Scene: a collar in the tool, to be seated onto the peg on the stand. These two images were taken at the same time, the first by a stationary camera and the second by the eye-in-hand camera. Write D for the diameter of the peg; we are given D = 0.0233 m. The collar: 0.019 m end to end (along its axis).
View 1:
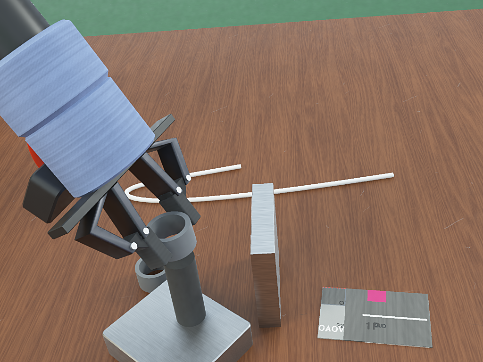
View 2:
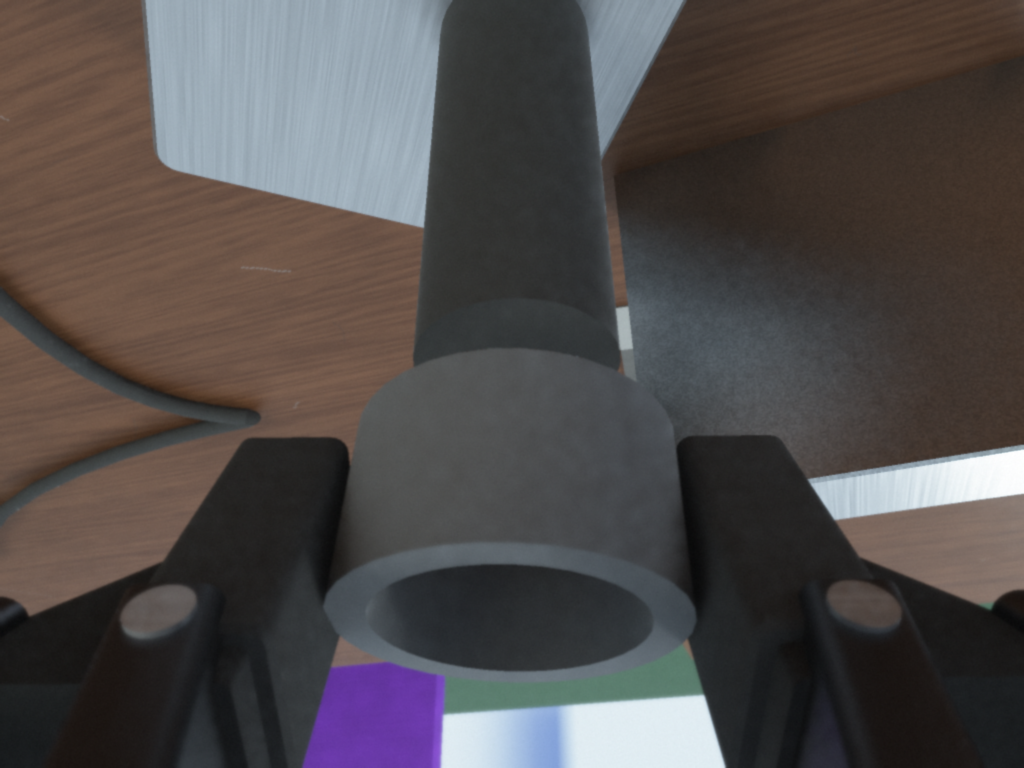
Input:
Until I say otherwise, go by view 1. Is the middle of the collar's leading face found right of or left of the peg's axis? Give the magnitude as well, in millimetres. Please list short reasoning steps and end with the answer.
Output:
Leading end at (174, 246), peg at (178, 257)
Gap along the axis ≈ 11.4 mm
Pushed straight on, it lands at (177, 257)
Its miss has a component of 1.4 px left
Scale that way ≈ 1.4 px/mm
Offset = 1.4 / 1.4 = 1.0 mm
Answer: left, 1.0 mm
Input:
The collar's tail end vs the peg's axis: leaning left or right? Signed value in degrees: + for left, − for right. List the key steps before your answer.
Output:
Leading end at (174, 246)
10 mm back along its center line: (170, 235)
If it were straight, that would be at (172, 235)
The difference has a component of 1.3 px left
At about 1.44 px/mm, that's 1.3 / 1.44 = 0.9 mm
Its tail end leans asin(0.9 / 10) = 5° that way, so its leading end points right
Answer: 5
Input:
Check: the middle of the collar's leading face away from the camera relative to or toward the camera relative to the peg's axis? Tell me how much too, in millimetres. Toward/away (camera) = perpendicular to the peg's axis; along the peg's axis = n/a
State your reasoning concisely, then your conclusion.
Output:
View 1: leading end at (174, 246), peg at (178, 257)
View 2: leading end at (515, 449), peg at (516, 365)
Let g be the gap along the axis, d the offset away from view 1's camera, and s the offset to the right in view 1
s ≈ -1.0 mm
In view 1 it looks 8.8 mm out along the axis: 0.74 g + 0.67 d = 8.8
In view 2 it looks 8.7 mm out along the axis: 0.82 g - 0.34 d + 0.46 s = 8.7
Solving: g = 11.4 mm, d = 0.5 mm
Answer: away, 0.5 mm
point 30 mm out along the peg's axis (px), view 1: (171, 226)
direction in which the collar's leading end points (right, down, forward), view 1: [0.19, 0.80, 0.58]
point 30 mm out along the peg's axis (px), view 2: (519, 634)
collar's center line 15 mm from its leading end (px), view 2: (511, 586)
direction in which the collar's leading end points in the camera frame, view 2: [0.03, -0.79, 0.61]
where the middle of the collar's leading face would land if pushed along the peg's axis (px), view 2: (515, 359)
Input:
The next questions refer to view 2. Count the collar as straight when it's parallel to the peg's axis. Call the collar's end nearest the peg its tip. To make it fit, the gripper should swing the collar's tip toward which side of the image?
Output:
Left
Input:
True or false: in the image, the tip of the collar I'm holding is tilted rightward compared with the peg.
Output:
True
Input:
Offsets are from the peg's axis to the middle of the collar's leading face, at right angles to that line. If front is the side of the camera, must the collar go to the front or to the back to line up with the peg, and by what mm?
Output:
To the back, 1.1 mm.
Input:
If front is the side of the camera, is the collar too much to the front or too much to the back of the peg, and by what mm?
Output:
Too much to the front, 1.1 mm.
